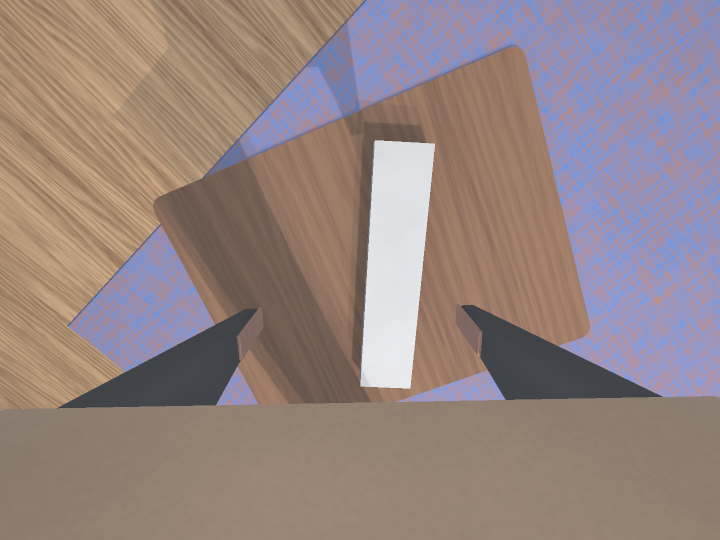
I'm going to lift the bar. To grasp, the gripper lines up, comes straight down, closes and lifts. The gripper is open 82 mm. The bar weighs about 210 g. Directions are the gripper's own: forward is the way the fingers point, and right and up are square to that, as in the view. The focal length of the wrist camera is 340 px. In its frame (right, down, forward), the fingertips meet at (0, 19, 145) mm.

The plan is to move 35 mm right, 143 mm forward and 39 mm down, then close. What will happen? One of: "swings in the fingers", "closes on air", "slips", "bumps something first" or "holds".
holds
